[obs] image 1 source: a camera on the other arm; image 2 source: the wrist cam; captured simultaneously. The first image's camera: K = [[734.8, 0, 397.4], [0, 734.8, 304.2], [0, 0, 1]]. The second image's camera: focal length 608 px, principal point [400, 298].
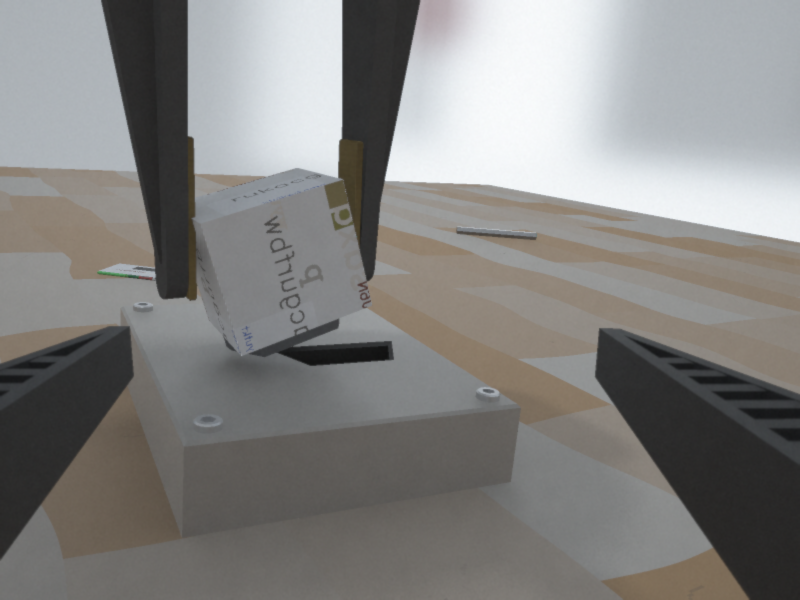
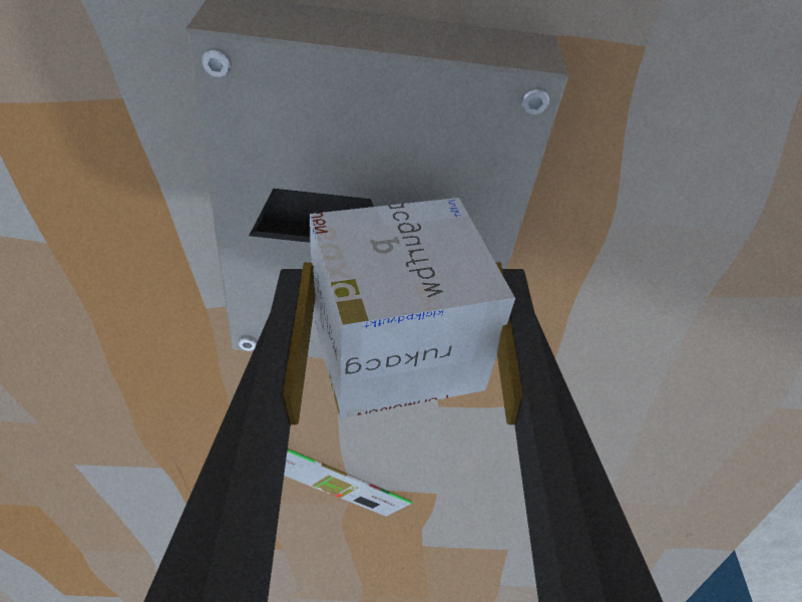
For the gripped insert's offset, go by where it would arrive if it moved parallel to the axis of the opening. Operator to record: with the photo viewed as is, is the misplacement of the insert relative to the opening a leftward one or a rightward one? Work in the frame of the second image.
Rightward
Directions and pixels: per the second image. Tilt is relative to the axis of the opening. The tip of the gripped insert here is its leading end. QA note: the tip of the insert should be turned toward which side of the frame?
Right
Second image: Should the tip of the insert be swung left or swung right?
It should be swung right.
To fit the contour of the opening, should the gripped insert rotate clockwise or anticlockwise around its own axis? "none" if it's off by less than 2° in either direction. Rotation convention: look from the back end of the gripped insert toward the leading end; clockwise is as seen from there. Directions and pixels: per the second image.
none
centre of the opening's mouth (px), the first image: [342, 353]
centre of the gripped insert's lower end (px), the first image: [294, 335]
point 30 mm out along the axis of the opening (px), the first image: [350, 238]
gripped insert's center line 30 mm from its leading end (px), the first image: [261, 221]
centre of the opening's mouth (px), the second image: [321, 219]
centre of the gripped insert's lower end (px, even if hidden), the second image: [375, 239]
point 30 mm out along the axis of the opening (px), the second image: [303, 310]
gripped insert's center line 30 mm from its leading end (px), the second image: [412, 335]
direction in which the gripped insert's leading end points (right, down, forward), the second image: [-0.28, -0.71, 0.65]
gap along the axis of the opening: 5.5 mm
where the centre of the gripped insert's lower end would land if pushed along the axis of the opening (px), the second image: [377, 224]
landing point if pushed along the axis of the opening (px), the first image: [292, 357]
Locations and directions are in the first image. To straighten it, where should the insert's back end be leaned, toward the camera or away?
It should be leaned away from the camera.
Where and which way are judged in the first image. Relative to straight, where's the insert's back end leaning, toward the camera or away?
It's leaning toward the camera.
